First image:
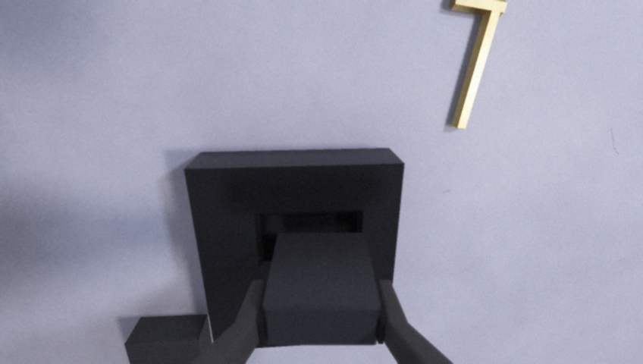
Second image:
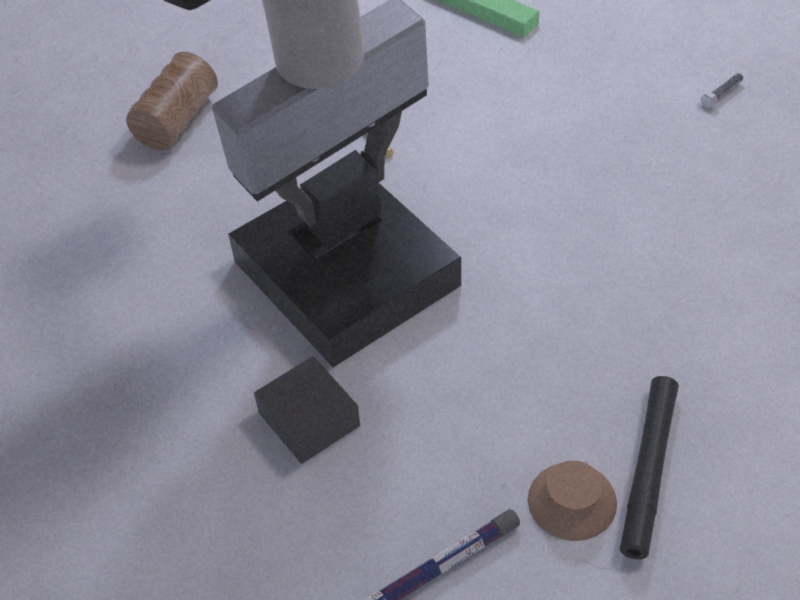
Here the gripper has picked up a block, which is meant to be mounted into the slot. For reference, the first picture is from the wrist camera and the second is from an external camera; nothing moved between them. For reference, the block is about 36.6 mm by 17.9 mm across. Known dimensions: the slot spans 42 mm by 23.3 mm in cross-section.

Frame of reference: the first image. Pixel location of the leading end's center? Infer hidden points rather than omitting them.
(321, 248)

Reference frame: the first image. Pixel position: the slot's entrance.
(309, 239)

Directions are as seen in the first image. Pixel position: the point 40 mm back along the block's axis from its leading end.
(321, 325)

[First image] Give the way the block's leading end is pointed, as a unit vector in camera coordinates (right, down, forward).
[0.00, -0.43, 0.90]

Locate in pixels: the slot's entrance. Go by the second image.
(334, 225)

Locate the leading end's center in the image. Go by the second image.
(345, 222)

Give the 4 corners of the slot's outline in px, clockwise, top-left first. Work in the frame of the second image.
(291, 232), (352, 196), (377, 219), (315, 256)

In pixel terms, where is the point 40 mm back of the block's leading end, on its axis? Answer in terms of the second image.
(337, 176)

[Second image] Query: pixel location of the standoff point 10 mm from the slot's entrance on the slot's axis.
(333, 213)

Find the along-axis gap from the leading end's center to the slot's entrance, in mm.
1.9 mm

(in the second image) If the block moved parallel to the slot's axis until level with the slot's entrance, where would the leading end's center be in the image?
(345, 225)

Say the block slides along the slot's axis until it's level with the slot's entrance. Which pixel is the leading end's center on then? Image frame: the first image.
(321, 246)

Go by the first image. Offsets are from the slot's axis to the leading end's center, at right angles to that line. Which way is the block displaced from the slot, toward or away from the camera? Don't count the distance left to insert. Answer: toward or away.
away

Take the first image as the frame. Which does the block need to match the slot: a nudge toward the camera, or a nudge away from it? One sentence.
It needs a nudge toward the camera.

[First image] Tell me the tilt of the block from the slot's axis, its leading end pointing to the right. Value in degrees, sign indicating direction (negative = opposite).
4.4

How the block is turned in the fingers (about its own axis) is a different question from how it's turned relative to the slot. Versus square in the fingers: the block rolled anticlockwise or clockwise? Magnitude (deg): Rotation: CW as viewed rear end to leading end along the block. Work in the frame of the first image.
0.0 degrees

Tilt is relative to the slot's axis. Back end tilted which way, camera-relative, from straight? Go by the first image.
Away from the camera.

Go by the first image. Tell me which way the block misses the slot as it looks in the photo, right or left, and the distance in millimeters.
Right, 4.6 millimeters

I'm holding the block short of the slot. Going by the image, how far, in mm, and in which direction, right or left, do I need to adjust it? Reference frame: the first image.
4.6 mm, left
